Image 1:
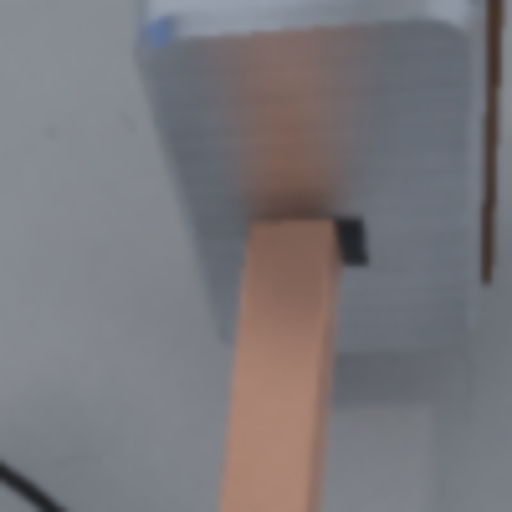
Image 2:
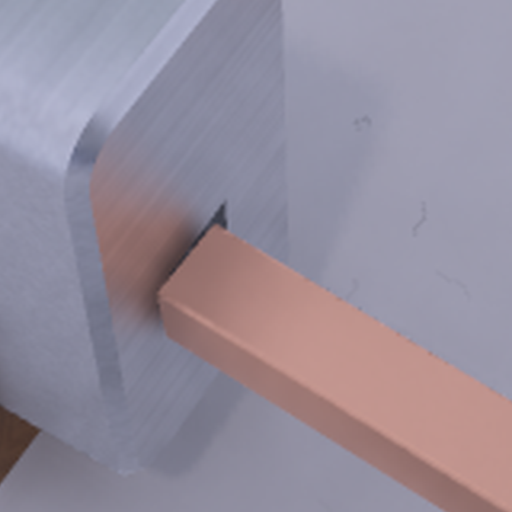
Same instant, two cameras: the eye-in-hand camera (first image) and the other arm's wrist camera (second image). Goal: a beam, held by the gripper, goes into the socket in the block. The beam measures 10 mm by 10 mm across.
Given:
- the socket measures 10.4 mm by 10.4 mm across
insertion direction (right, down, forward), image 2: [-0.85, -0.43, 0.30]
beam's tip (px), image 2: (191, 280)
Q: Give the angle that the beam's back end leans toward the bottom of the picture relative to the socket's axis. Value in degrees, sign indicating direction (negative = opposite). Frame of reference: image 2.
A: +3
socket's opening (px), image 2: (200, 263)
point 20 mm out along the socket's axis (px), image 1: (319, 398)
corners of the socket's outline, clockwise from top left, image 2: (224, 200), (228, 253), (175, 326), (169, 275)
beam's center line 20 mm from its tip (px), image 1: (281, 401)
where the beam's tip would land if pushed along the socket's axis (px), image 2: (183, 276)
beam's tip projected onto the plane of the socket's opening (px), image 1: (296, 238)
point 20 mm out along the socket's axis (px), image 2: (366, 351)
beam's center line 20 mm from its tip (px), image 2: (352, 380)
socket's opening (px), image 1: (322, 244)
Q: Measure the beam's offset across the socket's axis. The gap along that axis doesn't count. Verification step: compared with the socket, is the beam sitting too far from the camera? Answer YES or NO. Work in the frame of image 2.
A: NO
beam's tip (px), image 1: (296, 245)
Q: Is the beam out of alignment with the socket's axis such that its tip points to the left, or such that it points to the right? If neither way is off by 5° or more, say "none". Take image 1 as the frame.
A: none
